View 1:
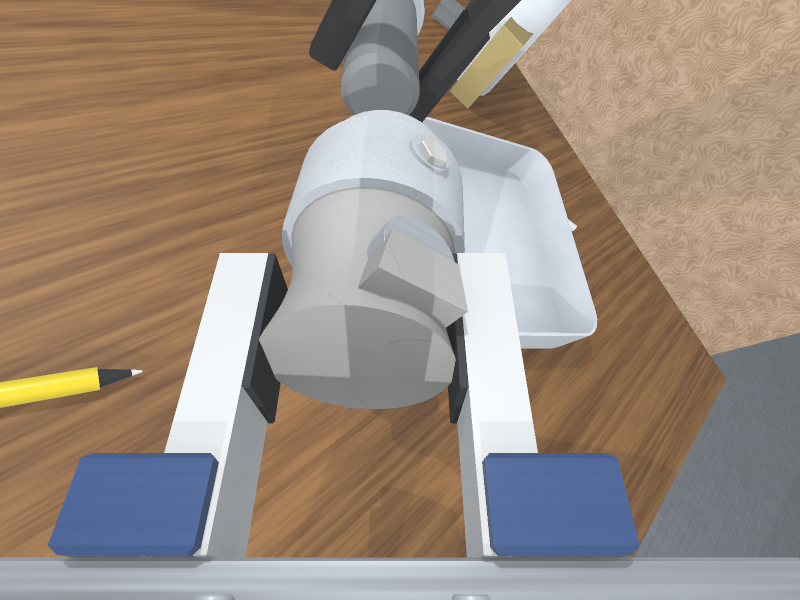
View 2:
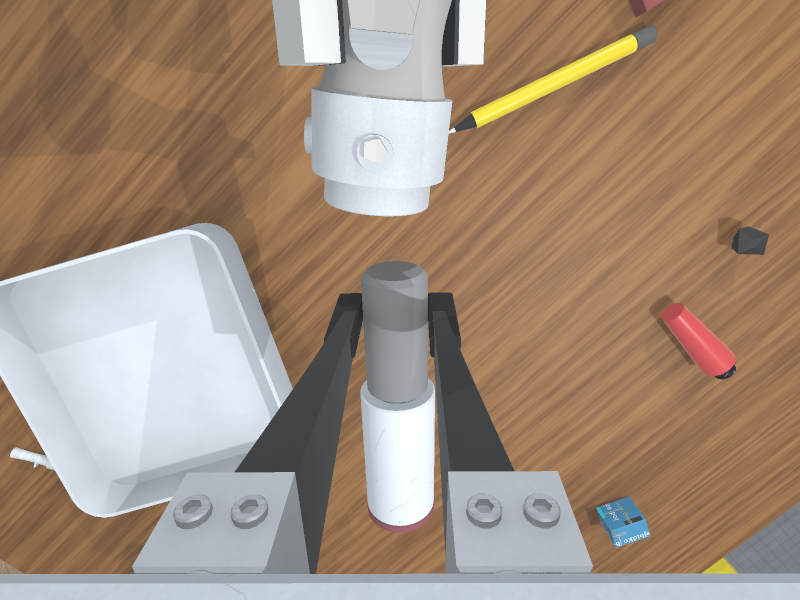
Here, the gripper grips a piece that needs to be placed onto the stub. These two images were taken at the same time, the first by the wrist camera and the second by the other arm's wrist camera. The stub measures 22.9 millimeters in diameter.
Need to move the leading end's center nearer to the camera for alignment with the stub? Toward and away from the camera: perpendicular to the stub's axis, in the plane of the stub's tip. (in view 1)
yes
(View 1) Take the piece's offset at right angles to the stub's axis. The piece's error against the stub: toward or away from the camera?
Away
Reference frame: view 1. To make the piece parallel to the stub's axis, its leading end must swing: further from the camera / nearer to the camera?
nearer
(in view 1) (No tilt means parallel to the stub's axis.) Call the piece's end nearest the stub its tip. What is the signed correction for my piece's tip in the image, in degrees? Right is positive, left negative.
-4°
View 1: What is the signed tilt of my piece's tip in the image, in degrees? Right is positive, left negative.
4°
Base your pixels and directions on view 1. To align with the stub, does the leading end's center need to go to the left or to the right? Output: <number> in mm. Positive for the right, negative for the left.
-2.1
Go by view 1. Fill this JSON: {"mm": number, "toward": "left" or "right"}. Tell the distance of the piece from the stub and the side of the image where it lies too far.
{"mm": 2.1, "toward": "right"}
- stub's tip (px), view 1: (380, 95)
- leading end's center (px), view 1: (385, 168)
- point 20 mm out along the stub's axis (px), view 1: (378, 139)
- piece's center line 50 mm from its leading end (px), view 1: (364, 313)
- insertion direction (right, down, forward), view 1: [0.00, -0.83, 0.55]
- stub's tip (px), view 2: (394, 270)
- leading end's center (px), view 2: (376, 201)
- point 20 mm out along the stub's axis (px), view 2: (392, 212)
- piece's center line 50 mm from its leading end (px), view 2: (386, 27)
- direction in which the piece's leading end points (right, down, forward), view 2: [-0.09, 0.89, 0.44]
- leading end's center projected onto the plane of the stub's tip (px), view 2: (379, 265)
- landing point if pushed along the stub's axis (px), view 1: (386, 117)
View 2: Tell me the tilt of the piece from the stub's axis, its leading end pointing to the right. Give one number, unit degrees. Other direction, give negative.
-6
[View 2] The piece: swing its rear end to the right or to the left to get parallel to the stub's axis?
left
